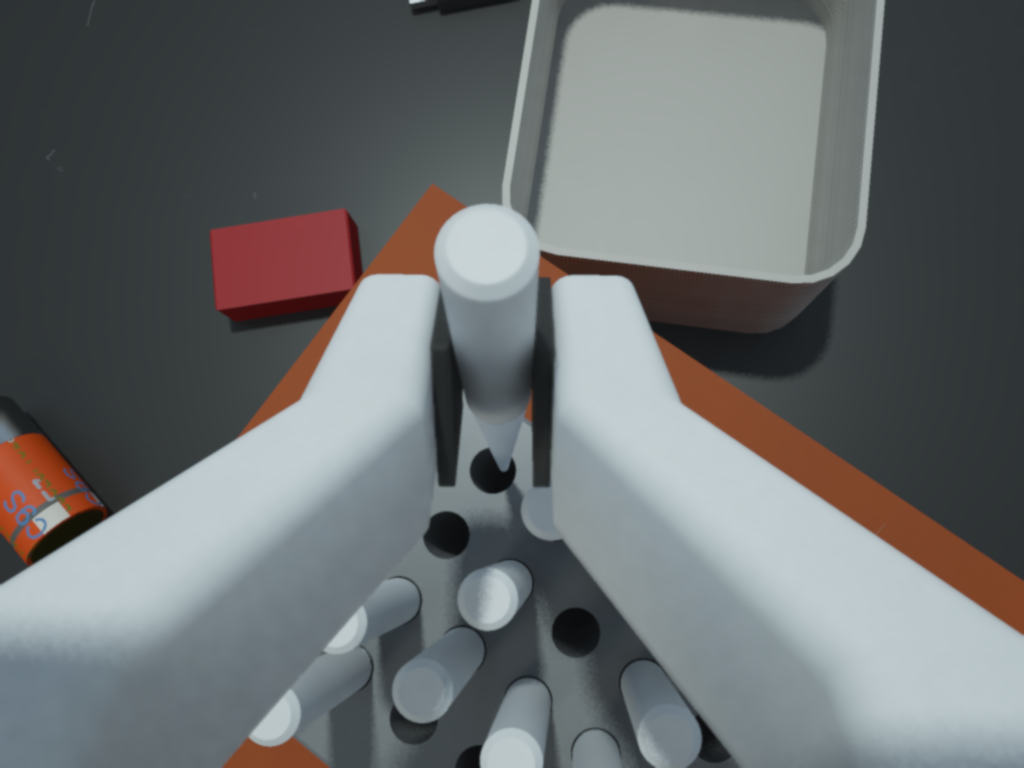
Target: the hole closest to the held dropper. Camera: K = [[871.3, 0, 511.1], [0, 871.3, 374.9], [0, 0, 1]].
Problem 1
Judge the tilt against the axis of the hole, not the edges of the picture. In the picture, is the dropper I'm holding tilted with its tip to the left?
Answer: Yes
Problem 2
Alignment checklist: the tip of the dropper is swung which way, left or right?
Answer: left
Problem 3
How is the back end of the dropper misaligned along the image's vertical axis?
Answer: Tilted up
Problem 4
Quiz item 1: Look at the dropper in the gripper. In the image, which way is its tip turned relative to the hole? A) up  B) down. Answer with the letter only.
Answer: B
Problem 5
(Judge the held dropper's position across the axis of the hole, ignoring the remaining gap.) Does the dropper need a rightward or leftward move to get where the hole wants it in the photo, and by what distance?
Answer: Leftward, 2.6 mm
